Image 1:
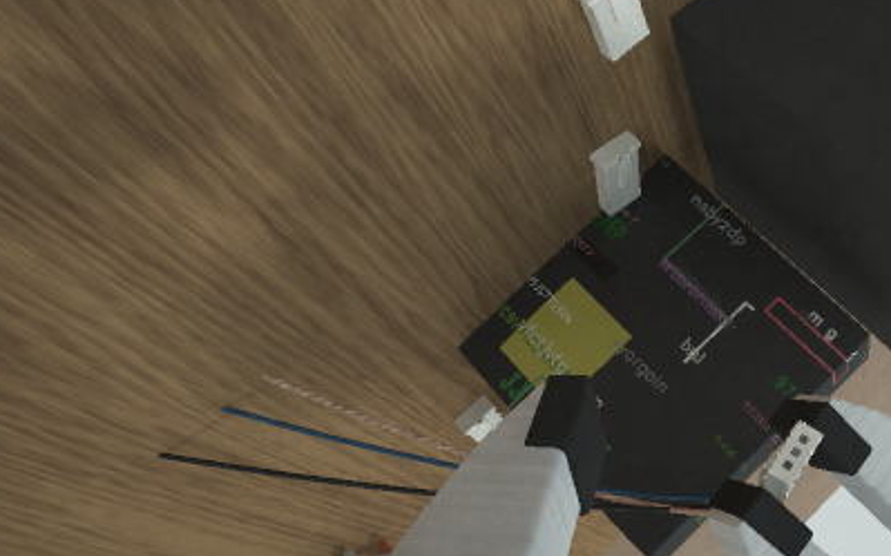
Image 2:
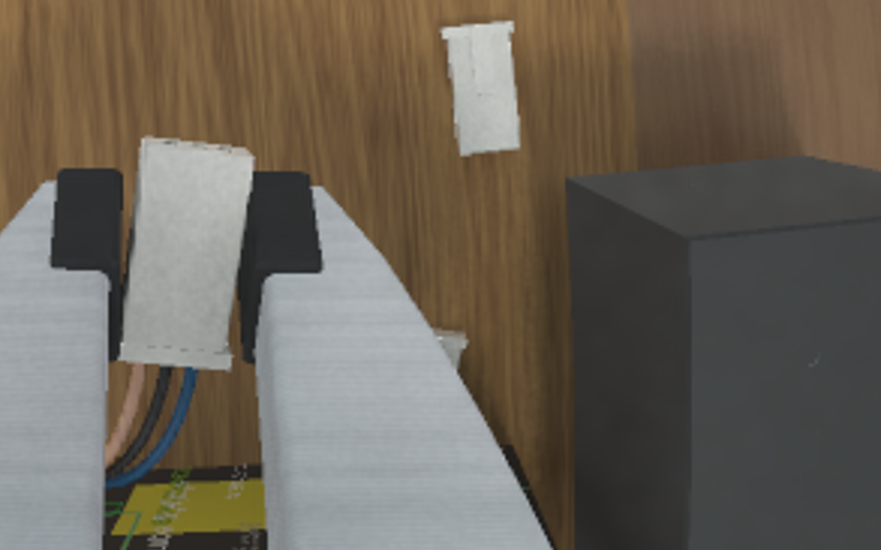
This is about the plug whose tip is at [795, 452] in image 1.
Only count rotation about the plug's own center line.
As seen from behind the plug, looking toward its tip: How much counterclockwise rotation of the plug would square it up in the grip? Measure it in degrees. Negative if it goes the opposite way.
+5
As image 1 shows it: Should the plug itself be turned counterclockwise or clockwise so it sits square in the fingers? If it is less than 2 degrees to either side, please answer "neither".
Clockwise
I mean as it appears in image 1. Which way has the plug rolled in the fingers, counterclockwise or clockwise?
Counterclockwise
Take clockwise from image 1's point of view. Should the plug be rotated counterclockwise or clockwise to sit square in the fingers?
Clockwise
